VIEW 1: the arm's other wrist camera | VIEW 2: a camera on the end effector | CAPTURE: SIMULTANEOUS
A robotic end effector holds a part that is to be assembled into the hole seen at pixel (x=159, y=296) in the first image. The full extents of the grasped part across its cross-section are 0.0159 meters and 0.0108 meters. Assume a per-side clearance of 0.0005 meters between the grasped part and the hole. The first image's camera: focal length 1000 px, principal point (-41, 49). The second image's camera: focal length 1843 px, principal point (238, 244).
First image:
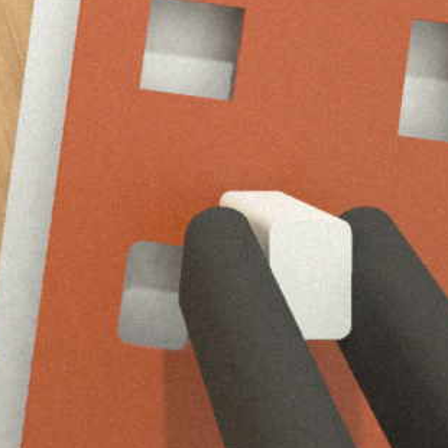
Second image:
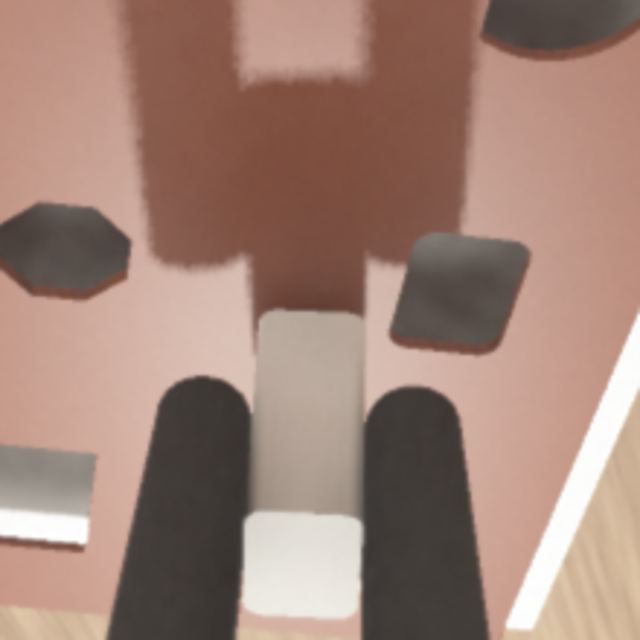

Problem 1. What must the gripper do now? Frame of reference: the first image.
Swing the part's rear end 2° left, pivoting on its leading end. Turn it 8° clockwise, as seen from its rear end. Move the part 14.5 mm left and 9.1 mm toward the bottom of the picture. Then push it straight in.
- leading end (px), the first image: (253, 241)
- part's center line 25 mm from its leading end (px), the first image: (309, 278)
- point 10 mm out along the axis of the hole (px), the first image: (170, 311)
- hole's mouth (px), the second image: (458, 296)
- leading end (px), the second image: (310, 365)
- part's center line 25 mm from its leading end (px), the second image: (302, 562)
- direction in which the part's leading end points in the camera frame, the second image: [0.06, -0.69, 0.73]
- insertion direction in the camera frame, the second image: [0.02, -0.70, 0.71]
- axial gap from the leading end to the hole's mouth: 1.5 mm
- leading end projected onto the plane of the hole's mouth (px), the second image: (310, 354)
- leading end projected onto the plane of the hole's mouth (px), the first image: (251, 240)
